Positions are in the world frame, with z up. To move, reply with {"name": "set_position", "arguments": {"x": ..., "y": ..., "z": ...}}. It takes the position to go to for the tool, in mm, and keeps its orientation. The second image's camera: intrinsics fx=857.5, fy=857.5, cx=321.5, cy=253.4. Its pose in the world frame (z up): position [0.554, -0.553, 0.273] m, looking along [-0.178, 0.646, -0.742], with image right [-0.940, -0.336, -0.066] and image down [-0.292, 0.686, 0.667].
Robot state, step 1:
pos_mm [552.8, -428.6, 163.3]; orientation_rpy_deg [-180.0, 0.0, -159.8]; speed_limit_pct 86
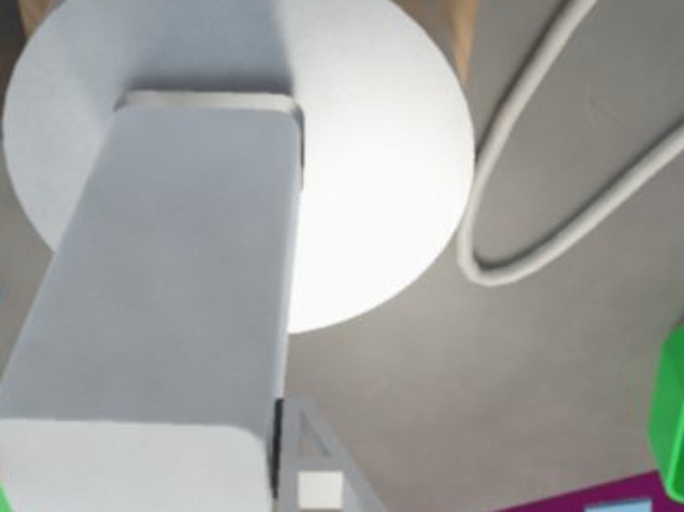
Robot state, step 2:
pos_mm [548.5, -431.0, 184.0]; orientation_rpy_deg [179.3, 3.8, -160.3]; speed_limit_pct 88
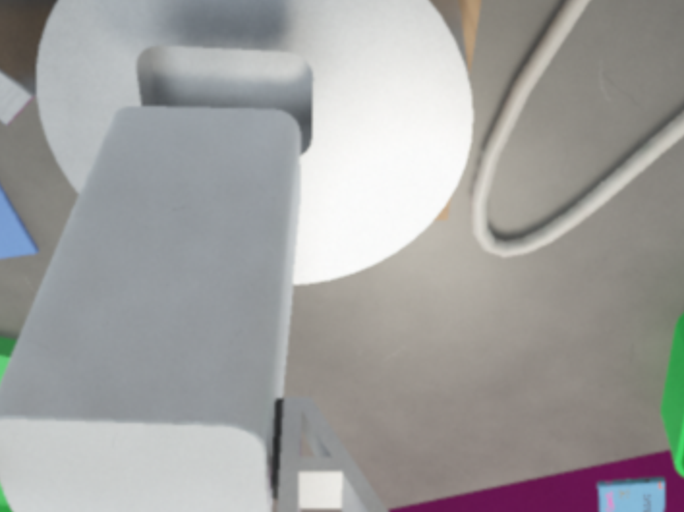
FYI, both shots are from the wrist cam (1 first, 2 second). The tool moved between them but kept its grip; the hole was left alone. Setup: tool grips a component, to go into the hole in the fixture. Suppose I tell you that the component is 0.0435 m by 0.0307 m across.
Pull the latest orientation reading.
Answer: [179.3, 3.8, -160.3]
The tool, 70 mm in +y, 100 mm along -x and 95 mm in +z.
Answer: {"name": "set_position", "arguments": {"x": 448.5, "y": -361.0, "z": 279.0}}
